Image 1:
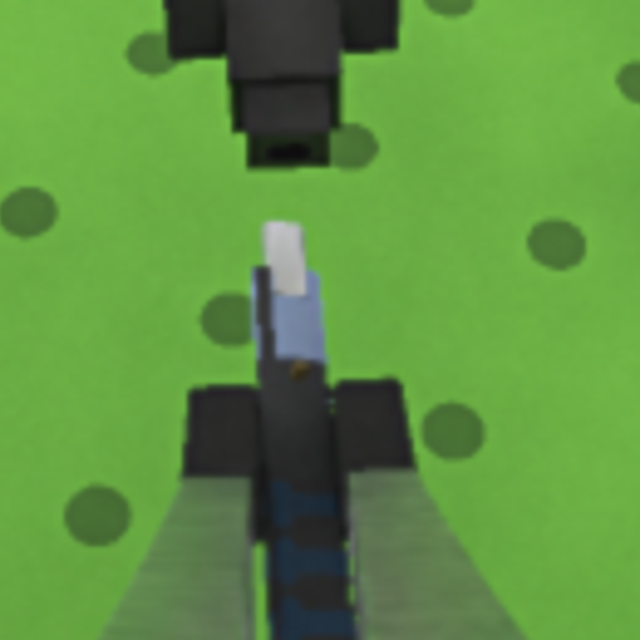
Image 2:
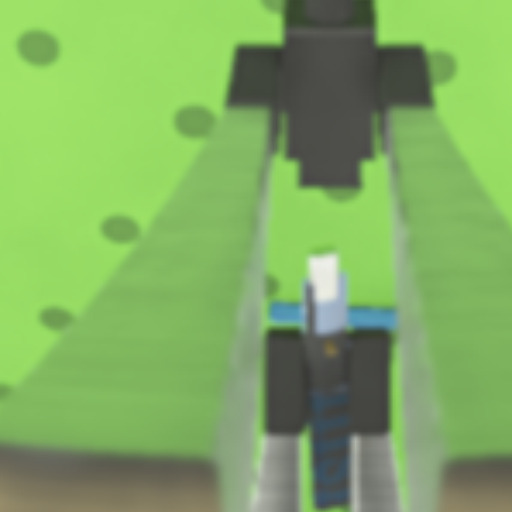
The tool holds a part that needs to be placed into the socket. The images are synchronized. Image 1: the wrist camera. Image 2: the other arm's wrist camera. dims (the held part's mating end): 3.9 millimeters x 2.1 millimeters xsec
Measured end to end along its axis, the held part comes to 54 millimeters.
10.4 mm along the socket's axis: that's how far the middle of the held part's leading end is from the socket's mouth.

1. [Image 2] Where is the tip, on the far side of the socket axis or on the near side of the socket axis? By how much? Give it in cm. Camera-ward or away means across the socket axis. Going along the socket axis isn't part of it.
0.3 cm to the near side
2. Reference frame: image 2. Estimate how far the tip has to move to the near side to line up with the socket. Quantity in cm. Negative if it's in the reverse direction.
-0.3
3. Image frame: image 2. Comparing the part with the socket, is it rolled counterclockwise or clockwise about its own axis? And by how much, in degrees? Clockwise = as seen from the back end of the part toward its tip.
Hard to tell from this view: somewhere between 24° clockwise and 18° counterclockwise. I'd look again from closer, or from another side.
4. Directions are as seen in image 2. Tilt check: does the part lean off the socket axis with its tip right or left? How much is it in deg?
2° left
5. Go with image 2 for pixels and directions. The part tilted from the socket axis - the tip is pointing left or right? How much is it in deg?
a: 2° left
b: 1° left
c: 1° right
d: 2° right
a
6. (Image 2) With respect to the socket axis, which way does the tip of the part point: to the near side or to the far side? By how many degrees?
1° to the far side
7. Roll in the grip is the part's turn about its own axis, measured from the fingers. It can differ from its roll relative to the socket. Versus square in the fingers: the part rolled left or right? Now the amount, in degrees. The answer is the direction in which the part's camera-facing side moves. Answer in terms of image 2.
Unclear from this view: somewhere between 4° left and 38° right. I'd look again from closer, or from another side.
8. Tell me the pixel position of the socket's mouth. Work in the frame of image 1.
[288, 152]
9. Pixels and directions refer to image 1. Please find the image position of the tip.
[281, 229]
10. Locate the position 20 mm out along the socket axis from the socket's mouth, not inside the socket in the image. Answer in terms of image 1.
[296, 338]
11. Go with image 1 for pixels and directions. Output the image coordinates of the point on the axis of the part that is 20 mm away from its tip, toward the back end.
[296, 430]
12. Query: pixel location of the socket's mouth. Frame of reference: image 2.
[329, 176]
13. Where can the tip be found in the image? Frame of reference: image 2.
[323, 252]
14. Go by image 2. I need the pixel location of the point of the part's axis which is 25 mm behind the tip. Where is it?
[328, 382]
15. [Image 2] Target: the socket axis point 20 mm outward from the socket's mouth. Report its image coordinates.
[329, 291]
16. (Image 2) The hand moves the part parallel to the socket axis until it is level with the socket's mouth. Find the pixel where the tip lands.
[322, 189]
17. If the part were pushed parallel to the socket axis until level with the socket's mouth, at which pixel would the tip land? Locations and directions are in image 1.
[278, 135]
